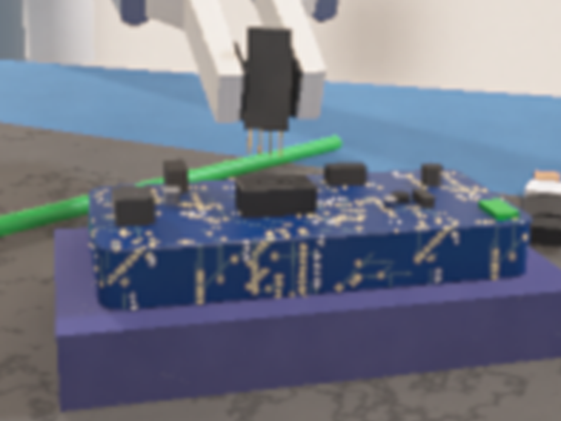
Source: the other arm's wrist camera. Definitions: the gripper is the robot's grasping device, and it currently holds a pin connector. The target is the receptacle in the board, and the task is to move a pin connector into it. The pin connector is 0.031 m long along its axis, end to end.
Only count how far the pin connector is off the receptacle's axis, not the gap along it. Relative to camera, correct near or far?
Near
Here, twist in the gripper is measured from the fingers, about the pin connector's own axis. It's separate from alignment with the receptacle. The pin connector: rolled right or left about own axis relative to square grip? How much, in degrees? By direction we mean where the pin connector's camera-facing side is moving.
Unclear from this view: somewhere between 34° left and 5° right. A closer look or another angle would help.
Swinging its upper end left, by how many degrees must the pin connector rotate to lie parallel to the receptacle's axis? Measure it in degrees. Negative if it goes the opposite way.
2
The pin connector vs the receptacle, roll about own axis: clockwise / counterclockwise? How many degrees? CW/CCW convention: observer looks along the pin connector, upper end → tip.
Can't tell exactly from this view: probably between 34° clockwise and 5° counterclockwise. I'd look again from closer, or from another side.
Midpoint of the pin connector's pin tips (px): (264, 154)
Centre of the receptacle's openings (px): (275, 181)
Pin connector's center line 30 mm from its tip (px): (270, 32)
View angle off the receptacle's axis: 74°
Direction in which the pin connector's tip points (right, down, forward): [-0.05, 0.98, 0.20]
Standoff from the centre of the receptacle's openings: 3.9 mm
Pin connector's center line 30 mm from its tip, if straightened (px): (266, 33)
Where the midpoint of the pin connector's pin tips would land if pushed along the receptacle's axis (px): (264, 170)
